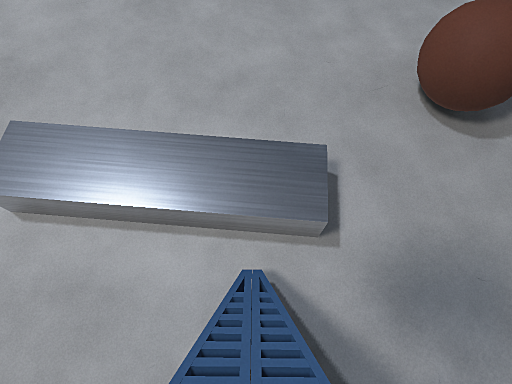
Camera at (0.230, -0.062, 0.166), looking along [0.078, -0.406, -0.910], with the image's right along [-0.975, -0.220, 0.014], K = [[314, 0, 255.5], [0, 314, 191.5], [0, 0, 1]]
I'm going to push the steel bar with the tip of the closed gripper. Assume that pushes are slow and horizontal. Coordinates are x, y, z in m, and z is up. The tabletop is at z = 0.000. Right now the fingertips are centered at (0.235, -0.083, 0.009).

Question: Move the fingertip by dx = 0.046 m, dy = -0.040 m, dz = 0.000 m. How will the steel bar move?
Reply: It slides, and turns counterclockwise by about 10° (seen from above).

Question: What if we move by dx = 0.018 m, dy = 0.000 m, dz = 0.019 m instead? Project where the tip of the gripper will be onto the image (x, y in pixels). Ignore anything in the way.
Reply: (210, 268)

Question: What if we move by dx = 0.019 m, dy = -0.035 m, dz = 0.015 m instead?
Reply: (230, 200)
